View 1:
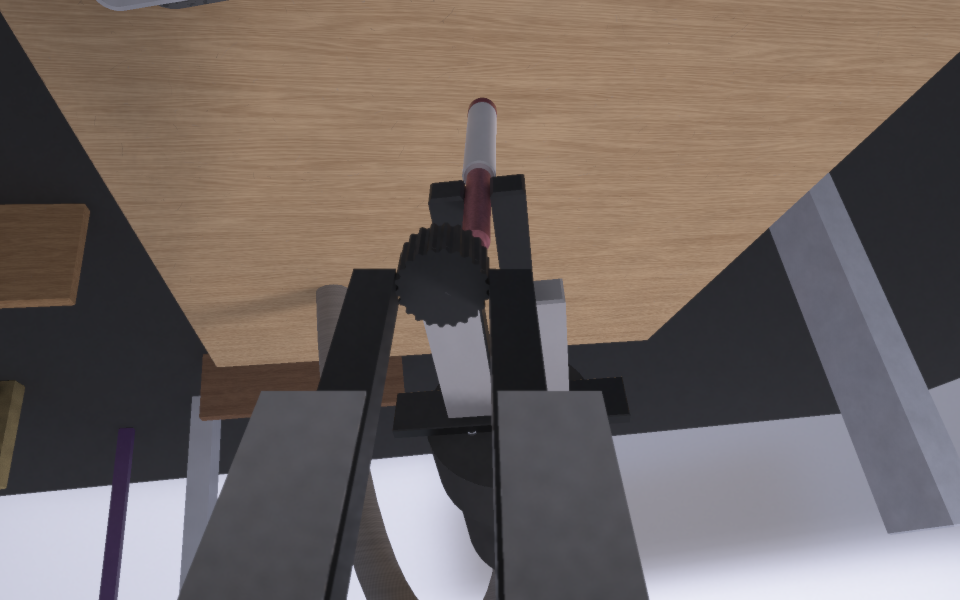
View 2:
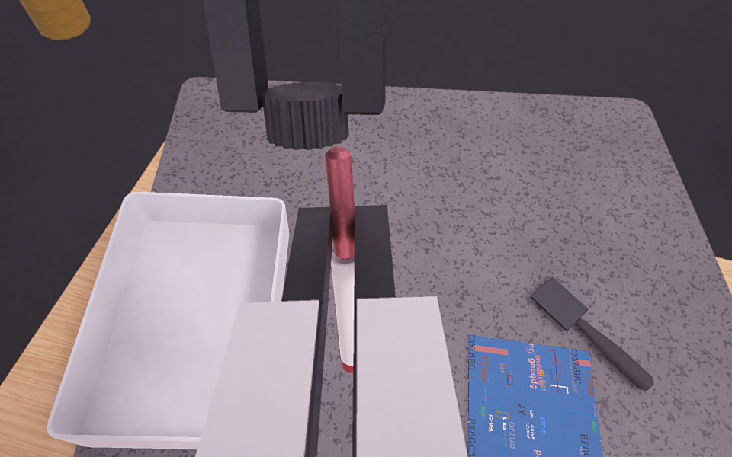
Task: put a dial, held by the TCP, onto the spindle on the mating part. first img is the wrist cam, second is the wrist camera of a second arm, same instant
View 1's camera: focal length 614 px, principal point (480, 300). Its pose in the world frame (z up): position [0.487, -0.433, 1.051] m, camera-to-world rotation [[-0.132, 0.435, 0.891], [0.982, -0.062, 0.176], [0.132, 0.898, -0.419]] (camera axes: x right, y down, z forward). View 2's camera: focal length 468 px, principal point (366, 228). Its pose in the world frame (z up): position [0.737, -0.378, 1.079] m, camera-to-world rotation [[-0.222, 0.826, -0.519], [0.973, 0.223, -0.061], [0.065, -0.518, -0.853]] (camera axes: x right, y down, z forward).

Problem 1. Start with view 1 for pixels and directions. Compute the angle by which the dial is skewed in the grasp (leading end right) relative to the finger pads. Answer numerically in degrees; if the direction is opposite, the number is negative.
0
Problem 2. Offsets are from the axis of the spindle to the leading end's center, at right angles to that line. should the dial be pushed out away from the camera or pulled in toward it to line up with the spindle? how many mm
pulled in toward the camera, 2.9 mm
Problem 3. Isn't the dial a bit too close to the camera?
No
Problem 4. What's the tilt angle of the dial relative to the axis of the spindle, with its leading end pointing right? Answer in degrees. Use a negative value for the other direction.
-1
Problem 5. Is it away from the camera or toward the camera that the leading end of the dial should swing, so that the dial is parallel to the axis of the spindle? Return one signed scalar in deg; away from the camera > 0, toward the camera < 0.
-3
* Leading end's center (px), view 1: (444, 261)
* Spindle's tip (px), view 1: (475, 245)
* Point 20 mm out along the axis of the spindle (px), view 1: (473, 287)
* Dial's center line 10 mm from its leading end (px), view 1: (443, 281)
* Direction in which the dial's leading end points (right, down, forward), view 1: [0.00, -0.59, 0.81]
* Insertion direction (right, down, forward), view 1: [0.02, -0.63, 0.78]
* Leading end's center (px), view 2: (308, 136)
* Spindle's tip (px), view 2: (337, 149)
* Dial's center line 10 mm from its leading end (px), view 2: (305, 104)
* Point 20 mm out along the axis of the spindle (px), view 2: (332, 87)
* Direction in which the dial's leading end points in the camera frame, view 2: [0.01, 0.87, 0.49]
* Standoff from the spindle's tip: 5.4 mm
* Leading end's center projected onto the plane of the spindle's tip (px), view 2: (310, 152)
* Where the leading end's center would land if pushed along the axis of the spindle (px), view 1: (446, 251)
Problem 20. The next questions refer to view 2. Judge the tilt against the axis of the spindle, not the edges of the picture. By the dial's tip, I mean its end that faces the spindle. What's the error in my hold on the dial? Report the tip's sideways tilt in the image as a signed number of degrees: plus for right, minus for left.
-2°
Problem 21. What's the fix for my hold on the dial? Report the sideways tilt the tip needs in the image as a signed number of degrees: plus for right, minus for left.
2°
